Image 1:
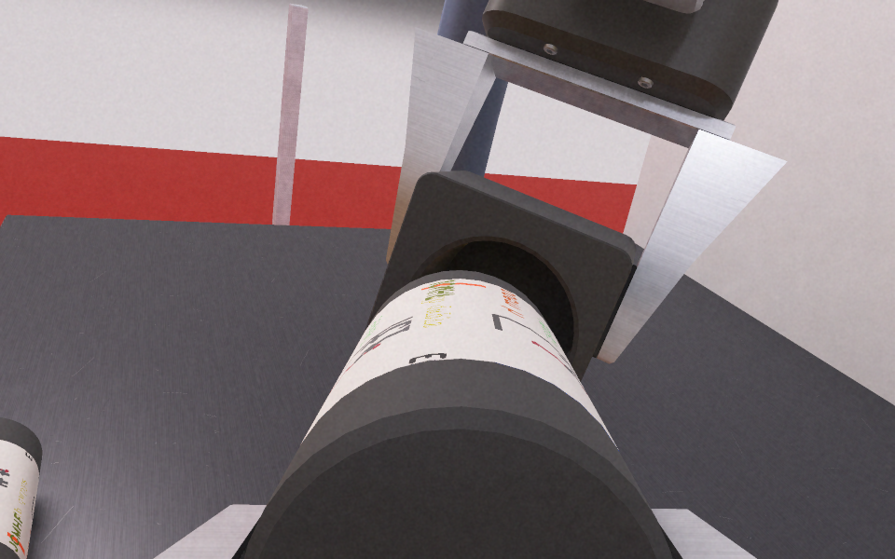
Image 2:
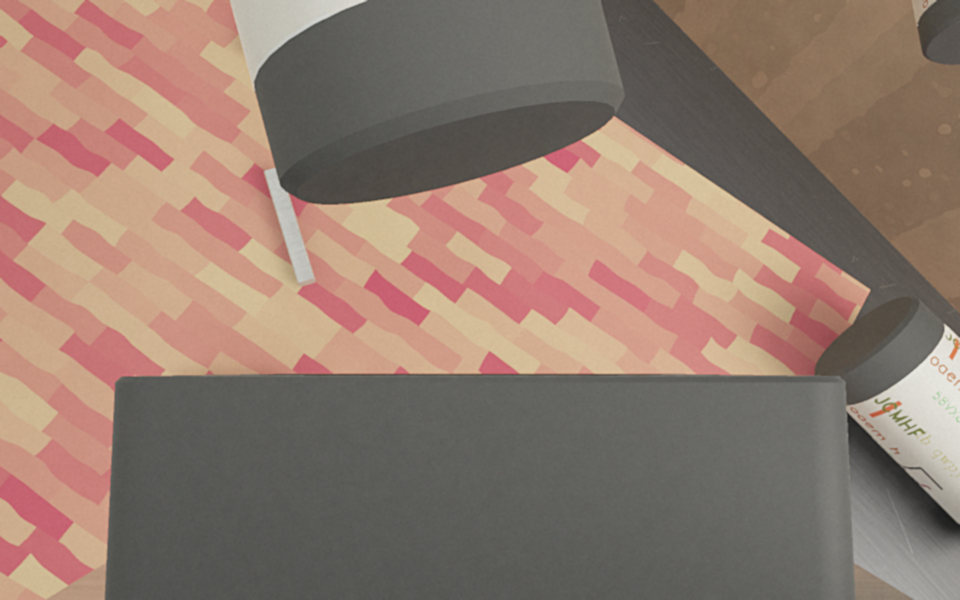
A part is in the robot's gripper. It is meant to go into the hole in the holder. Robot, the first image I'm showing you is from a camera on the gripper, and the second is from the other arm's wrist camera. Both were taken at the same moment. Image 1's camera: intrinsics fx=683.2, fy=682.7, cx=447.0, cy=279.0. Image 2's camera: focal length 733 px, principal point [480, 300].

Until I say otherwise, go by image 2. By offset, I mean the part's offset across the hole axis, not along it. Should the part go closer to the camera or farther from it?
Closer
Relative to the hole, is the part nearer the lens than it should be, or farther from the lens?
Farther
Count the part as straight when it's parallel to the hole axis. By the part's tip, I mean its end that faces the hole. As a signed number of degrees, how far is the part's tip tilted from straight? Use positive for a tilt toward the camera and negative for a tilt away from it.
-6°
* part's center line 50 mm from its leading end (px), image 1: [458, 433]
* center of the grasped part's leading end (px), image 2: [456, 159]
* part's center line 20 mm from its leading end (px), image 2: [424, 37]
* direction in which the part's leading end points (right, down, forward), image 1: [0.02, -0.16, 0.99]
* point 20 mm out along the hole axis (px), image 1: [470, 341]
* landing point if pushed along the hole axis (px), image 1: [487, 336]
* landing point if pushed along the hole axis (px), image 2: [456, 374]
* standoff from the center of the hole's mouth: 34.1 mm
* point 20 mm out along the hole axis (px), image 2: [464, 243]
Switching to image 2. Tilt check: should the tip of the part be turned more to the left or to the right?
left
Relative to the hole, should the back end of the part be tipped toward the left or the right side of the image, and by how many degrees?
Toward the right side, 15 degrees
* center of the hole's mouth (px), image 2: [464, 374]
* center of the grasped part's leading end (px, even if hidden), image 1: [458, 365]
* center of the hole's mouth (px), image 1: [486, 326]
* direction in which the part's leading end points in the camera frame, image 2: [0.26, 0.97, 0.01]
